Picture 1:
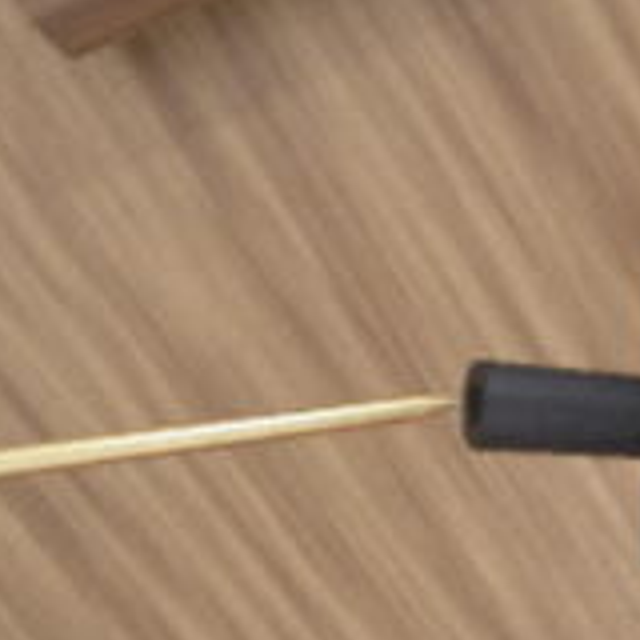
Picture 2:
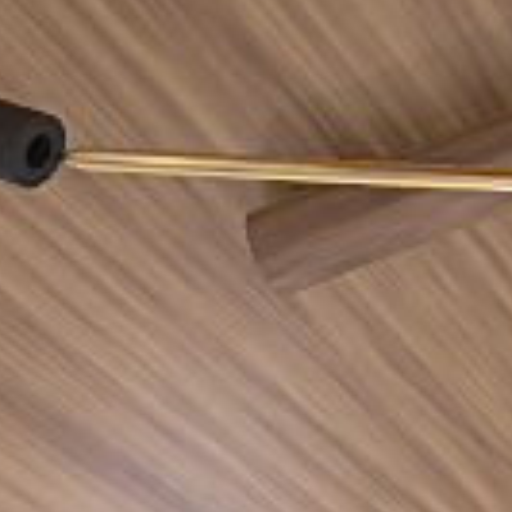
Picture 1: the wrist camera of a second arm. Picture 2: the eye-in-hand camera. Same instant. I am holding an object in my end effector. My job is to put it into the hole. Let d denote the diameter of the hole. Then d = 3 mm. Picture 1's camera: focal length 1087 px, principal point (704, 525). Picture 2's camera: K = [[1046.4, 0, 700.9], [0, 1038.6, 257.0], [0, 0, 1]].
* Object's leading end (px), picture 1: (459, 401)
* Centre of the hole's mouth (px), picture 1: (474, 405)
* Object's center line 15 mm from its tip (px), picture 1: (222, 433)
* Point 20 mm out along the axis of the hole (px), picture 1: (145, 381)
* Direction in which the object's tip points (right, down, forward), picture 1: [0.93, -0.17, 0.32]
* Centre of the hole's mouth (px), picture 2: (39, 151)
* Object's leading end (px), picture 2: (51, 156)
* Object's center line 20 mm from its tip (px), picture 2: (296, 169)
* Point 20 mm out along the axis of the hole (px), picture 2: (275, 228)
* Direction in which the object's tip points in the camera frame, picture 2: [-1.00, -0.05, 0.04]
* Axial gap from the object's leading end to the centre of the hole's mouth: 1.0 mm
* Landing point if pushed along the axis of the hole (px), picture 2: (39, 152)
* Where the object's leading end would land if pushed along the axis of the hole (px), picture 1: (474, 402)
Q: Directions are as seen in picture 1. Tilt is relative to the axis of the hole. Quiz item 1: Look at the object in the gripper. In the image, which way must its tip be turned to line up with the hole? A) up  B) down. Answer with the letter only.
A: B
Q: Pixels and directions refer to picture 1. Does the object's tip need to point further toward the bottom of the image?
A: Yes
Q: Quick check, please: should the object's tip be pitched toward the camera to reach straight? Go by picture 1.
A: No
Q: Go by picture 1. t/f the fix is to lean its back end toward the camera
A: true
